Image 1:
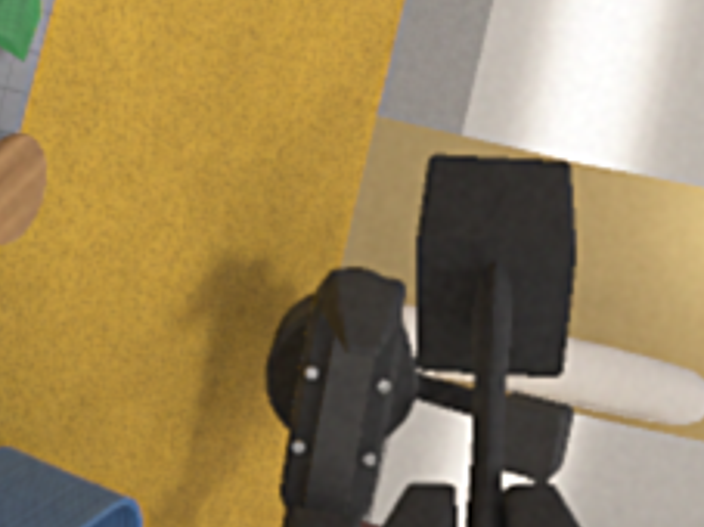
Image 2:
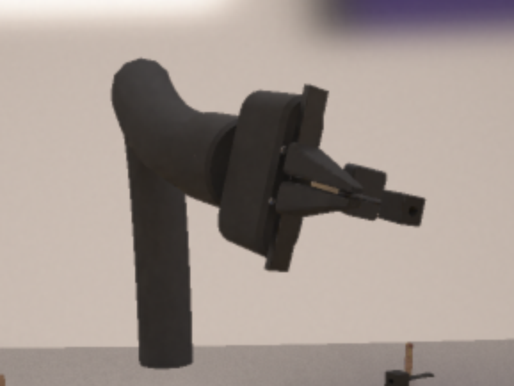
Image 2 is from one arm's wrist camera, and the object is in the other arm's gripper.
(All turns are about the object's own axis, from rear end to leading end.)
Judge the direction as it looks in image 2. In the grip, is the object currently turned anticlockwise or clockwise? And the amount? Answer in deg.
Anticlockwise, 2 degrees
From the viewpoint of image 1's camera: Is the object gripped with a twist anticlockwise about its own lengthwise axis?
No
